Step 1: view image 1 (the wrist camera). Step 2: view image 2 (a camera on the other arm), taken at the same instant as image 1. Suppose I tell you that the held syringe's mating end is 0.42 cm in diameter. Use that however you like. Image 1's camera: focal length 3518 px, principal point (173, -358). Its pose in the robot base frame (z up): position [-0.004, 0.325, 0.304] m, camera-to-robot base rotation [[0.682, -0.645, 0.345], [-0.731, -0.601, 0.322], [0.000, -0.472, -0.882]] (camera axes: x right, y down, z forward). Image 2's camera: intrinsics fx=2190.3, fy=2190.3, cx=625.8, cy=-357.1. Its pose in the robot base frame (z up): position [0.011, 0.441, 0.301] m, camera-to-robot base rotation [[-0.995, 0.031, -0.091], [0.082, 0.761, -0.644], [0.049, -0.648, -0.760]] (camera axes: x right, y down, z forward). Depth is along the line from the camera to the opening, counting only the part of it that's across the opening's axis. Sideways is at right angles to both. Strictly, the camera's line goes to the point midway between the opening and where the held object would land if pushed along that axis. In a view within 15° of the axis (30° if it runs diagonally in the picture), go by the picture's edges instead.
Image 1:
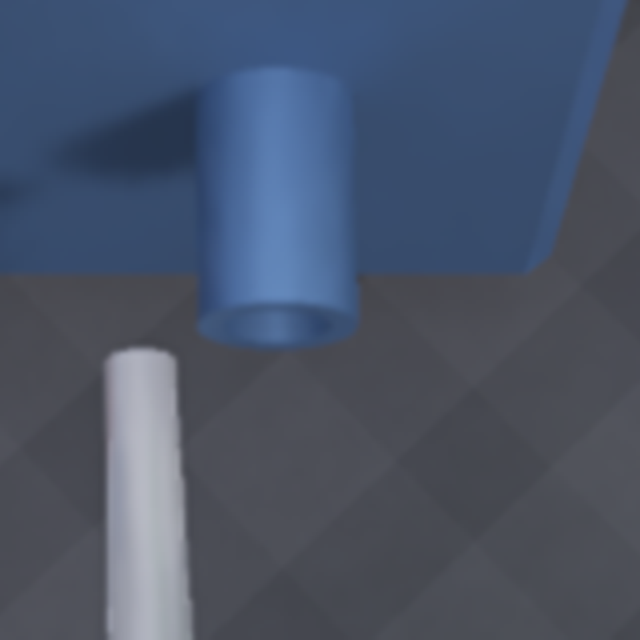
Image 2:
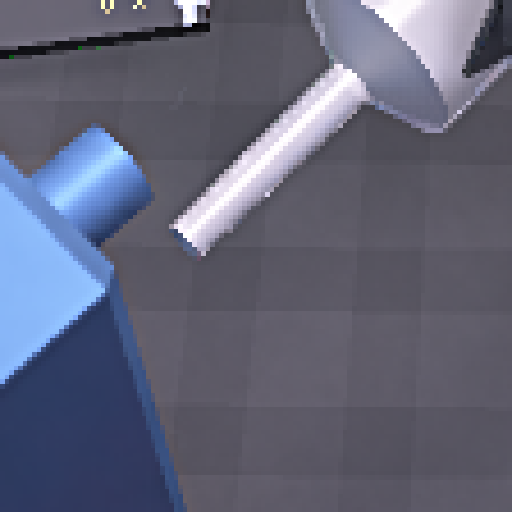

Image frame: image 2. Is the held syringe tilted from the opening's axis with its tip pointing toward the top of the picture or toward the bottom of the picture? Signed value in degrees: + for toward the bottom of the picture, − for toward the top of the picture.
3
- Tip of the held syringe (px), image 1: (139, 361)
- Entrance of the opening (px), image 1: (277, 326)
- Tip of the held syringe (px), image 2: (185, 243)
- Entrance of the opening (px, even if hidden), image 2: (121, 163)
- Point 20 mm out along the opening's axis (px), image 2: (306, 8)
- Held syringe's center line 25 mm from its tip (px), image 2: (398, 36)
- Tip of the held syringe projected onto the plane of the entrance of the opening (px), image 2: (182, 245)
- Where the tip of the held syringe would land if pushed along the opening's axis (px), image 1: (139, 356)
